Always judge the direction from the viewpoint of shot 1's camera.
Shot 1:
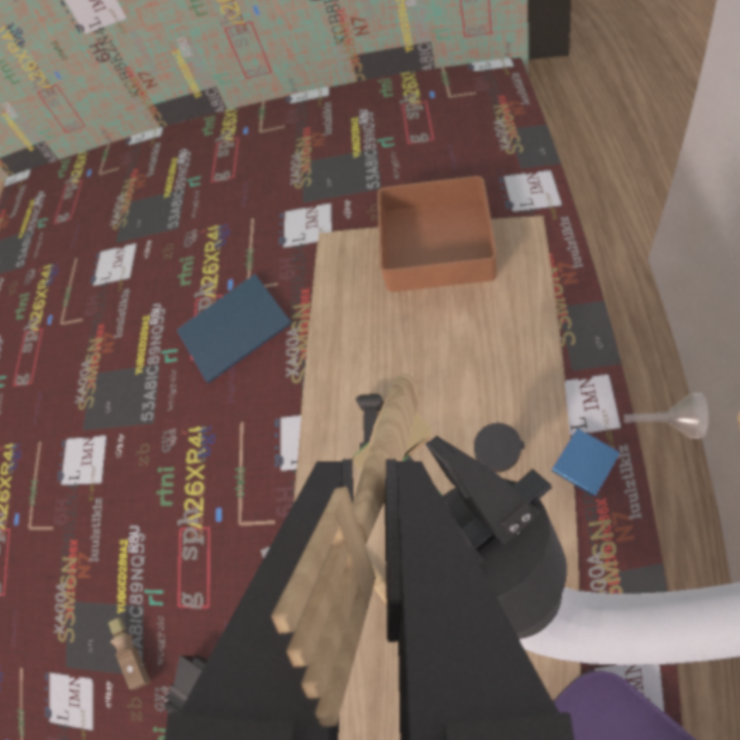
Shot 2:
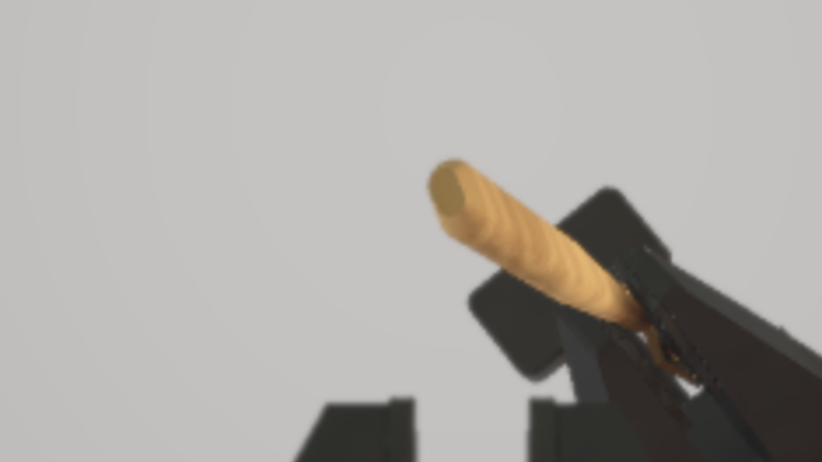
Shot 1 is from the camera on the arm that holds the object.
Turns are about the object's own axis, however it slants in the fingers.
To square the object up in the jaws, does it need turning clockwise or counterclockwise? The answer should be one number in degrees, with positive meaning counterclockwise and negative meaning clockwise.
-16
